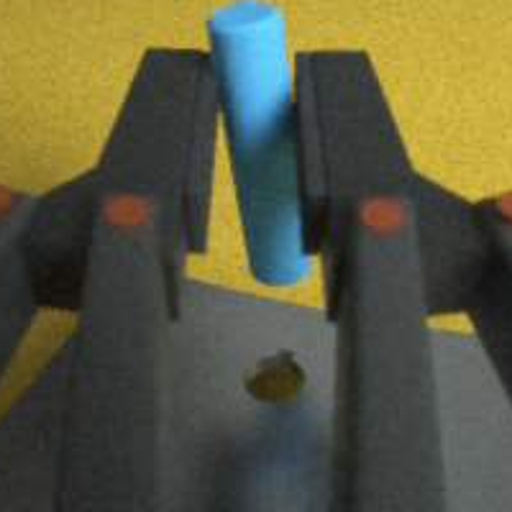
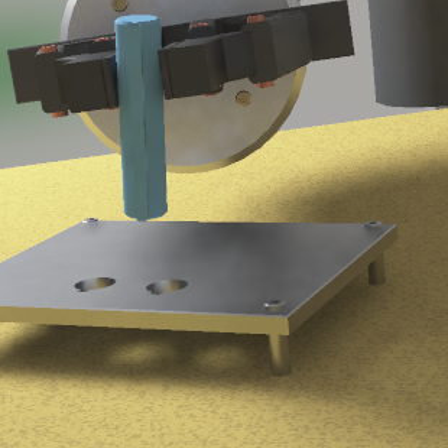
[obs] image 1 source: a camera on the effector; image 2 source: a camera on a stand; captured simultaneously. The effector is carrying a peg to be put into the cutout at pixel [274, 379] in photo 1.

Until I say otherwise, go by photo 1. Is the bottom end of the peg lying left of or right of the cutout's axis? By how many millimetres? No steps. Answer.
2 mm right

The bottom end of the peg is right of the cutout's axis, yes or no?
Yes

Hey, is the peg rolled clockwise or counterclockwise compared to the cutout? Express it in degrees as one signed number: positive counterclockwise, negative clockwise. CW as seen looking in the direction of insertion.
20

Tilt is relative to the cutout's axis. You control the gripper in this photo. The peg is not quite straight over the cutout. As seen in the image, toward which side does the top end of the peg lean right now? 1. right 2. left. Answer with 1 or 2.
2

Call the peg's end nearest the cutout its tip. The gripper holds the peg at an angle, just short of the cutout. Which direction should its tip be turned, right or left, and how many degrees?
Left, 4 degrees

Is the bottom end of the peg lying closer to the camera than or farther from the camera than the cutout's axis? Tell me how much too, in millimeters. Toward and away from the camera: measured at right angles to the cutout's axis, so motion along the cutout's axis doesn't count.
10 mm farther

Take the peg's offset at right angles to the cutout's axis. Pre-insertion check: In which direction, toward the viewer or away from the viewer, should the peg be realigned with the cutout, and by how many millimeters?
Toward the viewer, 10 mm

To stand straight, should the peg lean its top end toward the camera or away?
toward

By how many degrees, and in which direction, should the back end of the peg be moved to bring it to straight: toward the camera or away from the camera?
4°, toward the camera
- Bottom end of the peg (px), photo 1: (281, 268)
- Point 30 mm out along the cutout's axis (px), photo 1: (268, 279)
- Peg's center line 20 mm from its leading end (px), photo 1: (267, 180)
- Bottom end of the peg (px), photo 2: (145, 213)
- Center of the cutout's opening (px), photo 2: (167, 285)
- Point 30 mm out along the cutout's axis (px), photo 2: (155, 174)
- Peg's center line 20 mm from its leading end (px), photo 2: (142, 137)
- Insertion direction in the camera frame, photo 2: [0.09, 0.97, 0.23]
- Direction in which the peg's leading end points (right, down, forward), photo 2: [0.01, 0.95, 0.31]
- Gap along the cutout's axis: 22 mm
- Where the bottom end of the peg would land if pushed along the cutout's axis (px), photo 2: (155, 297)
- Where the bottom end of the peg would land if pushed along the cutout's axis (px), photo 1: (284, 340)
